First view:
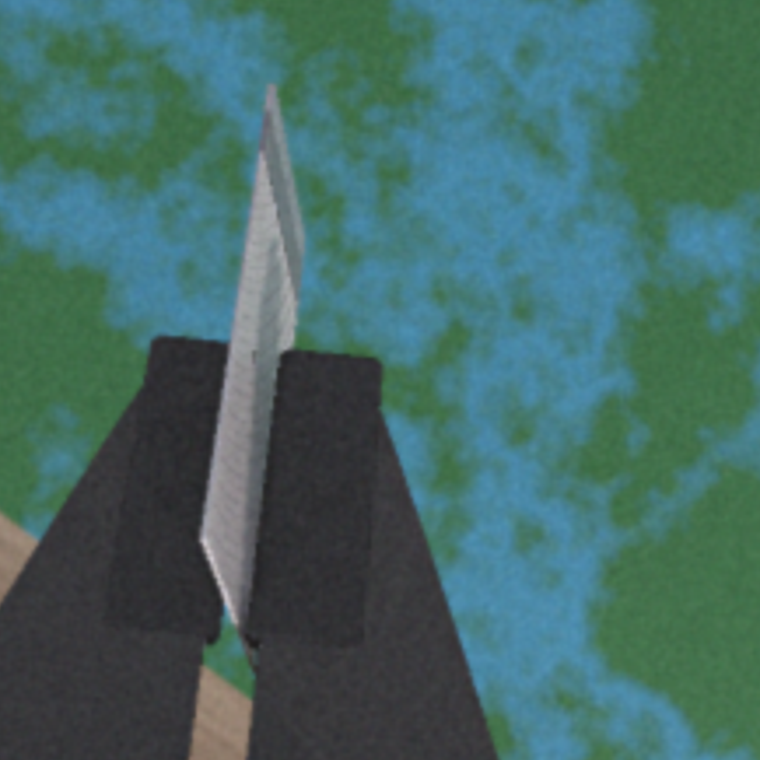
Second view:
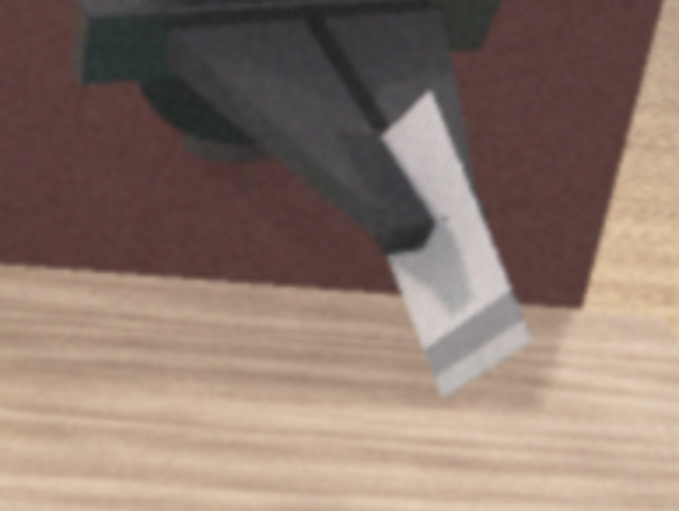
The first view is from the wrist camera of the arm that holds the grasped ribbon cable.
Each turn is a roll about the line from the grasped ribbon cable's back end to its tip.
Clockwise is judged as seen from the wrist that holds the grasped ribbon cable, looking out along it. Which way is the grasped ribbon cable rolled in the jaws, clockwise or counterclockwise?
Counterclockwise
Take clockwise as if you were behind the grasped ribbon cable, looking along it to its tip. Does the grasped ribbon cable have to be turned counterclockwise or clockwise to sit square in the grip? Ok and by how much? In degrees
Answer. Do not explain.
12.7 deg clockwise
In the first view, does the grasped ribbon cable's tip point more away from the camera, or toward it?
Away
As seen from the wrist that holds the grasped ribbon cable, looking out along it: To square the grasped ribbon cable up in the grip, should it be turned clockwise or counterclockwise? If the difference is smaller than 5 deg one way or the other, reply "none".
Clockwise
